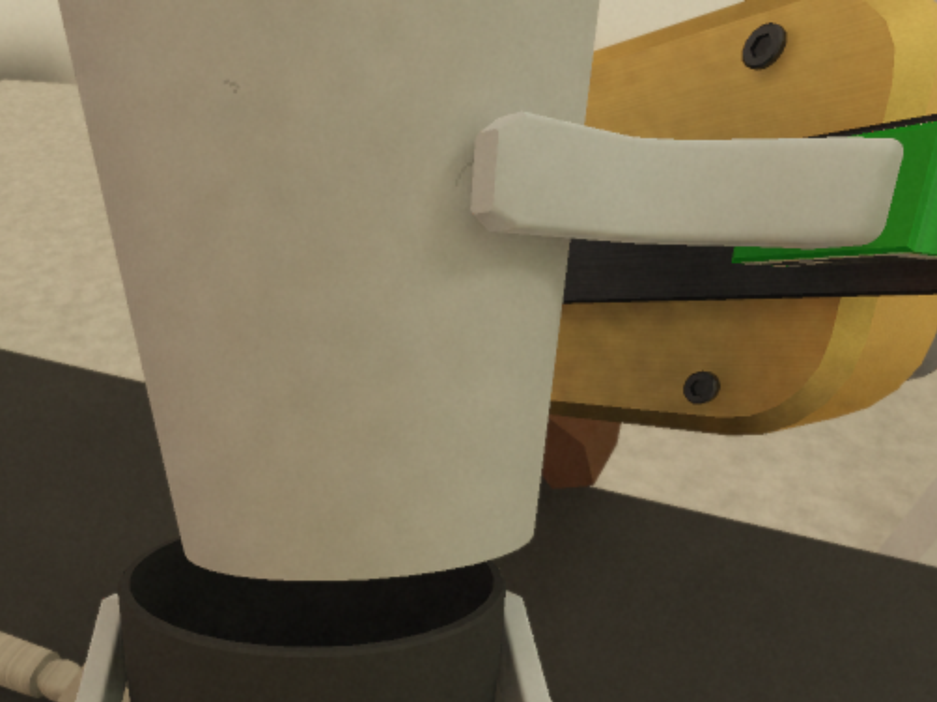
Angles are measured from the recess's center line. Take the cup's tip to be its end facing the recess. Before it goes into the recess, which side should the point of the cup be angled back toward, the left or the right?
It should be angled back toward the left.

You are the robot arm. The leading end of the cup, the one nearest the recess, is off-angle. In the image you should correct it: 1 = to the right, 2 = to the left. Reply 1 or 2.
2

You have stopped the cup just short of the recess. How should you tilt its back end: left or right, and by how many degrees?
Right, 4°

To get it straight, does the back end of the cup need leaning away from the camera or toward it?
Toward the camera

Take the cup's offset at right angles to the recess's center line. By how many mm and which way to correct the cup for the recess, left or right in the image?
5.8 mm left

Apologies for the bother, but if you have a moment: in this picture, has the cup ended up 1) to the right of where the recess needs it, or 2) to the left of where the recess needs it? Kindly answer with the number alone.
1

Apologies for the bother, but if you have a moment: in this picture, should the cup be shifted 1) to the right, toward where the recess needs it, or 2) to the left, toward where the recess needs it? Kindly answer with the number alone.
2
